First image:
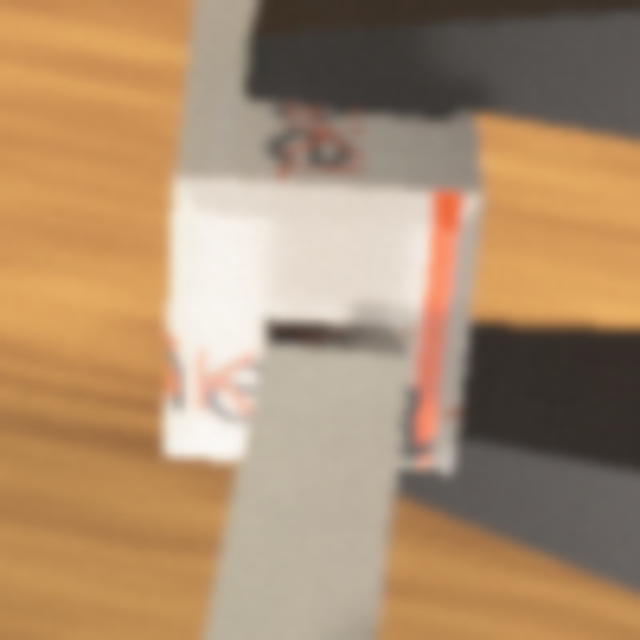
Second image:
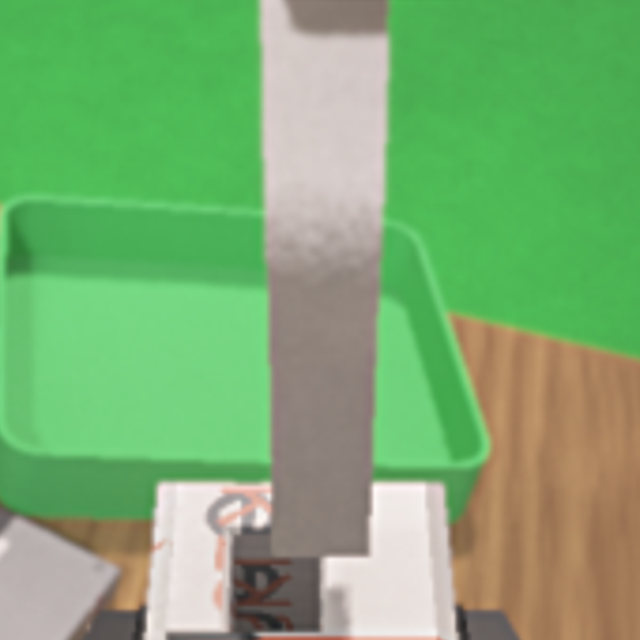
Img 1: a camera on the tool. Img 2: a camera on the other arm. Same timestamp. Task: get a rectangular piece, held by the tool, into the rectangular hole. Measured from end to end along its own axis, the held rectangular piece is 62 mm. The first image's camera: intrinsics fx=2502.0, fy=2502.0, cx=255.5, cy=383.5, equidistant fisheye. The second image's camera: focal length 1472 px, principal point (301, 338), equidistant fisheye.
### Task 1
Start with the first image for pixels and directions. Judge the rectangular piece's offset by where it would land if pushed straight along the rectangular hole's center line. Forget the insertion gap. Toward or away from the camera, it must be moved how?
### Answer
Away from the camera
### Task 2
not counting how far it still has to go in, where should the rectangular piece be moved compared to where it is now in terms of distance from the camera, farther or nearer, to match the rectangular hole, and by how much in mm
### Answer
farther, 3.2 mm
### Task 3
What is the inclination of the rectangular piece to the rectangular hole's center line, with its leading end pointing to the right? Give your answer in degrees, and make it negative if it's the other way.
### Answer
5
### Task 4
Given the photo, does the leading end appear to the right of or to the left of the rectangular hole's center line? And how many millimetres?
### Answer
left, 0.1 mm
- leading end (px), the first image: (333, 389)
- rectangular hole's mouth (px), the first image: (334, 367)
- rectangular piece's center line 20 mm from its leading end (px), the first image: (301, 592)
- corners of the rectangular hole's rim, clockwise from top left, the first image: (266, 321), (409, 330), (400, 412), (261, 404)
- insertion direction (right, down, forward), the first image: [0.03, -0.60, 0.80]
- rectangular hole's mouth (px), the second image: (275, 578)
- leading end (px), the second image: (319, 514)
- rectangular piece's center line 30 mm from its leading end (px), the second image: (322, 140)
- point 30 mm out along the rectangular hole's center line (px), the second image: (269, 259)
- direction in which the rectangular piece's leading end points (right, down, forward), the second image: [0.00, 0.81, 0.59]
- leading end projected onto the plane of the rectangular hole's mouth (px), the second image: (318, 575)
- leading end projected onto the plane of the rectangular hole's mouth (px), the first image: (333, 328)
